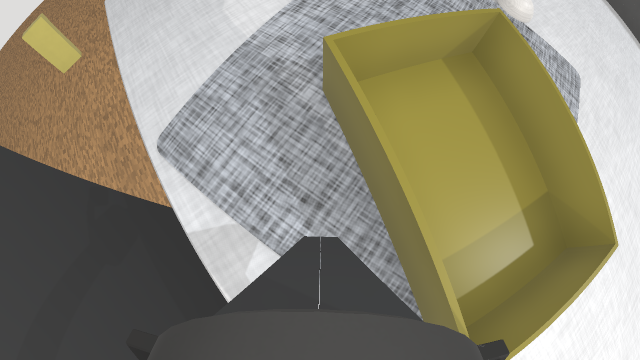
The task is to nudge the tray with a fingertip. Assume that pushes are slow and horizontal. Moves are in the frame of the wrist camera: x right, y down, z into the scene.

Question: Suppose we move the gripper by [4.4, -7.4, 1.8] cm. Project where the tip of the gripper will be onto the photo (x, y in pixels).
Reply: [403, 92]

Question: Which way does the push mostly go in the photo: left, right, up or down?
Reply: up

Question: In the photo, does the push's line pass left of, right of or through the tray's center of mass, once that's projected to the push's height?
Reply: Left of it

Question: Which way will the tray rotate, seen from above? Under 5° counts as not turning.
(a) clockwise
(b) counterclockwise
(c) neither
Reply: a
